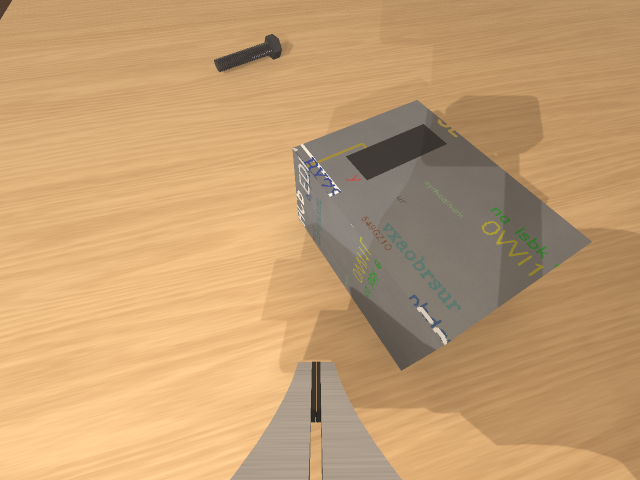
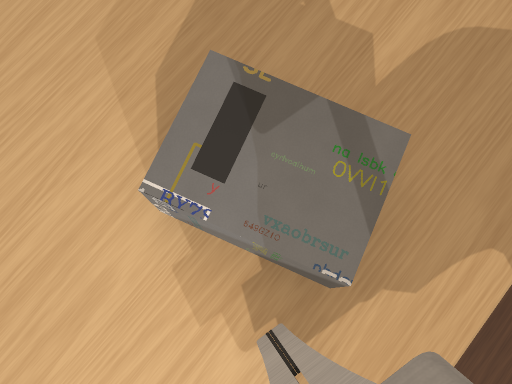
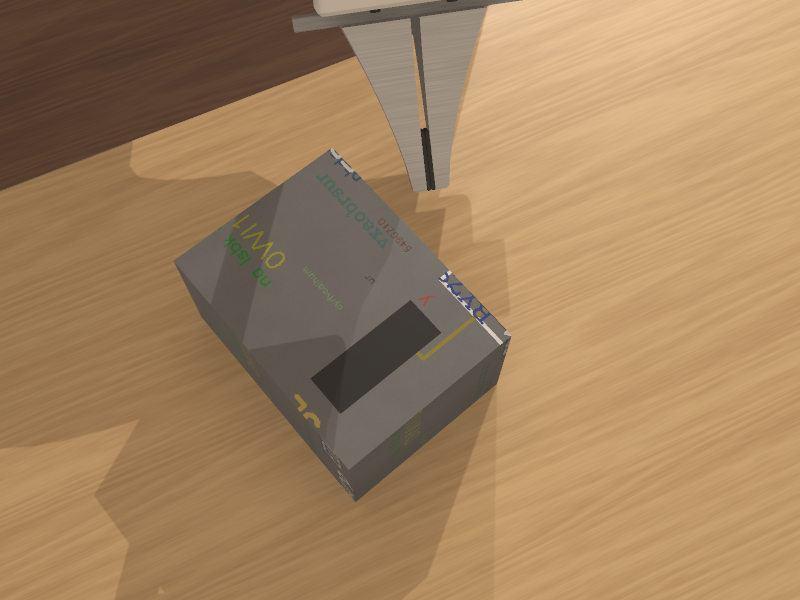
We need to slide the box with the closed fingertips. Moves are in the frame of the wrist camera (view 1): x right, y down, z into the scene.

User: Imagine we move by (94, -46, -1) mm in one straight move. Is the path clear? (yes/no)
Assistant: no

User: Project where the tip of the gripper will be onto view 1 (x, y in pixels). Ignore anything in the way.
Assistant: (510, 273)
